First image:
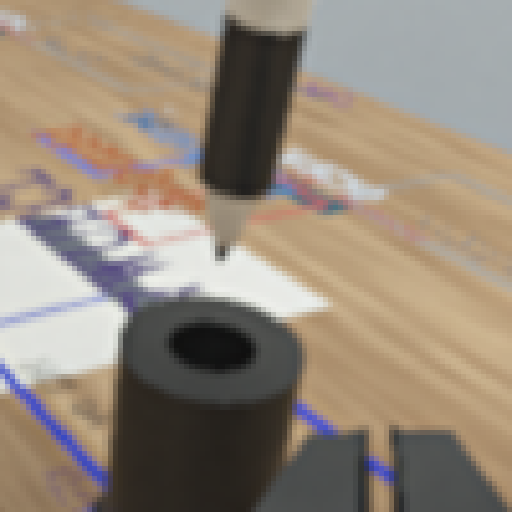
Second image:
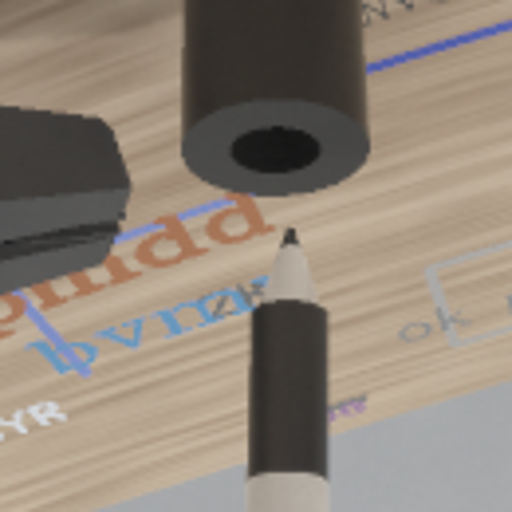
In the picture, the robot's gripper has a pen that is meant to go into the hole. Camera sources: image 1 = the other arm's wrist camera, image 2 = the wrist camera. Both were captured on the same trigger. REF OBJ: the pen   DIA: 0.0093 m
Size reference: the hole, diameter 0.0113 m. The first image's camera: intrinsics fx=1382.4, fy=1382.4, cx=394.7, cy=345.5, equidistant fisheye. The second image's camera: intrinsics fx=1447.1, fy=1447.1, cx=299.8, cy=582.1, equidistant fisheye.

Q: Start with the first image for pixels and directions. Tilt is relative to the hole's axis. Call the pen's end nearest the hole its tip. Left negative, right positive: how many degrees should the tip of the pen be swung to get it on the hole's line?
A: 2°
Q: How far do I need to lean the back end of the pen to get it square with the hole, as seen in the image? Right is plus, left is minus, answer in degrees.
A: -2°
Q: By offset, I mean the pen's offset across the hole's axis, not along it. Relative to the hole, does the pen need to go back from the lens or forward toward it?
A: Forward toward the lens, 1.5 mm.
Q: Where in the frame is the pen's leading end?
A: (219, 261)
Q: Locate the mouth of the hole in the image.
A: (212, 346)
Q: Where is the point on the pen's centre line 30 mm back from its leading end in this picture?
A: (263, 32)
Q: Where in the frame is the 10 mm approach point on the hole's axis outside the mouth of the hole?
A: (222, 277)
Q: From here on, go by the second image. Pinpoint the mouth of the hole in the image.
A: (275, 150)
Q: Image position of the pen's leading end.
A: (290, 228)
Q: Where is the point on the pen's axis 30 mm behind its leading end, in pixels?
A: (287, 465)
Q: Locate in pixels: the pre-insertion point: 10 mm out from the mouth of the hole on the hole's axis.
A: (277, 220)
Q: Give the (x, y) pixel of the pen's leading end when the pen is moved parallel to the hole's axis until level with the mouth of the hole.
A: (288, 150)
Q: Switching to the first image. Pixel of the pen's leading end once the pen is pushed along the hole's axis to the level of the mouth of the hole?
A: (209, 338)
